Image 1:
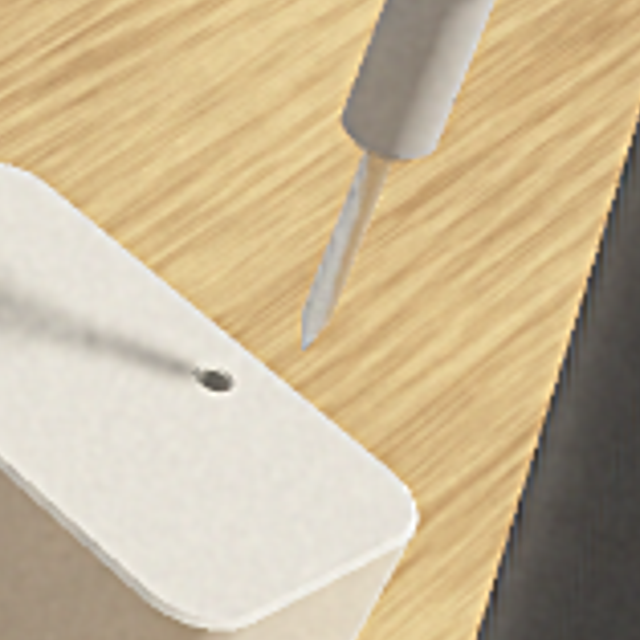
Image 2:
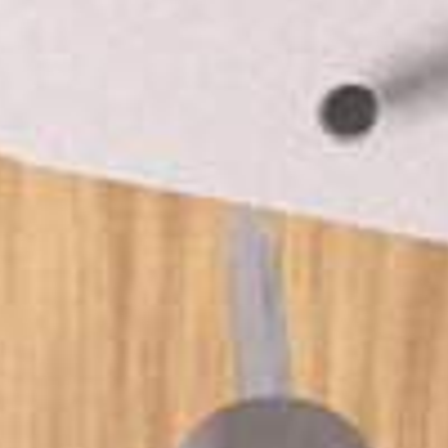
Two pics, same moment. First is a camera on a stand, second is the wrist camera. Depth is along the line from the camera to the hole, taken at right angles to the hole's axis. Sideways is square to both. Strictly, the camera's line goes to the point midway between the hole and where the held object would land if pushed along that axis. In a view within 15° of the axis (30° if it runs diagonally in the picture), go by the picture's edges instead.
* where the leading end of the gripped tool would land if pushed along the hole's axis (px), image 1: [279, 397]
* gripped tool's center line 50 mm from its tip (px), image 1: [425, 36]
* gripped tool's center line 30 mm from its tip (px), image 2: [266, 433]
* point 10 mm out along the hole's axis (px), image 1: [239, 324]
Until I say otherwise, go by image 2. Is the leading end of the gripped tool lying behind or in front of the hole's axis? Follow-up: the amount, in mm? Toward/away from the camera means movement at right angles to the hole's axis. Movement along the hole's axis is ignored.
behind, 4 mm
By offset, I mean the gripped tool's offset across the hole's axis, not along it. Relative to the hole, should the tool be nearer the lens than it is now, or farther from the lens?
Nearer
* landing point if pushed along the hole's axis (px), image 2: [250, 161]
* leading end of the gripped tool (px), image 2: [245, 208]
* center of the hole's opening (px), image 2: [351, 112]
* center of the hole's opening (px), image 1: [214, 378]
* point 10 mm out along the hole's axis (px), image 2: [352, 162]
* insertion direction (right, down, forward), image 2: [0.01, -0.35, 0.94]
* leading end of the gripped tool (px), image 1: [303, 348]
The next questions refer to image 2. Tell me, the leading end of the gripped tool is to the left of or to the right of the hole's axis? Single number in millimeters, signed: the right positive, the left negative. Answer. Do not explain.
-7
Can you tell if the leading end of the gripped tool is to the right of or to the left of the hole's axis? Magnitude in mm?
left, 7 mm
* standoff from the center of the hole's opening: 9 mm
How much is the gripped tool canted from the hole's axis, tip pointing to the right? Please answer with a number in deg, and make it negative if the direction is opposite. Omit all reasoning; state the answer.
-5
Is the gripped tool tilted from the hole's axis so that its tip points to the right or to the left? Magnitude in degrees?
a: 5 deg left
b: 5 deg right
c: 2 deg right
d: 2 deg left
a
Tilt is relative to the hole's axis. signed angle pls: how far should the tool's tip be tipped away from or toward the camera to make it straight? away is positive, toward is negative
+3°
